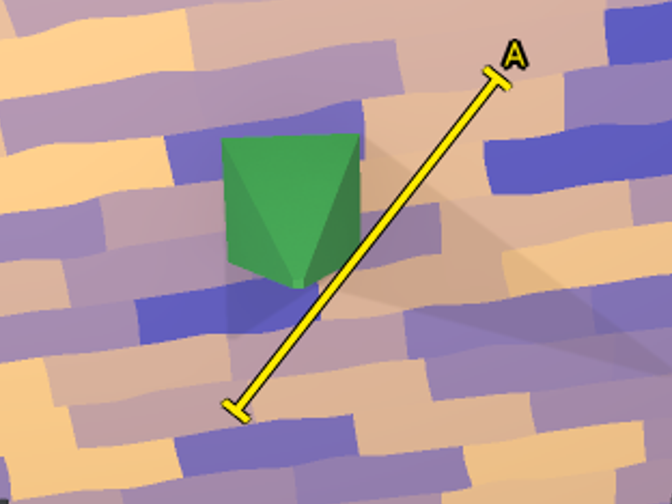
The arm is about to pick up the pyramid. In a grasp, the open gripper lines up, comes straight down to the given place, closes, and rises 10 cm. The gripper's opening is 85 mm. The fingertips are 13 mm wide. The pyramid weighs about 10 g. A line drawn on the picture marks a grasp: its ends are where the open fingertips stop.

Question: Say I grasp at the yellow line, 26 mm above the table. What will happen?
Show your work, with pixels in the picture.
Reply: Open fingertips: [236, 411] and [497, 78]
Way in: clear.
The fingers overlap it by 7 mm from their tips.
They meet a corner or a slope.
That's too steep for friction to hold.
Answer: It slips out as the fingers close.
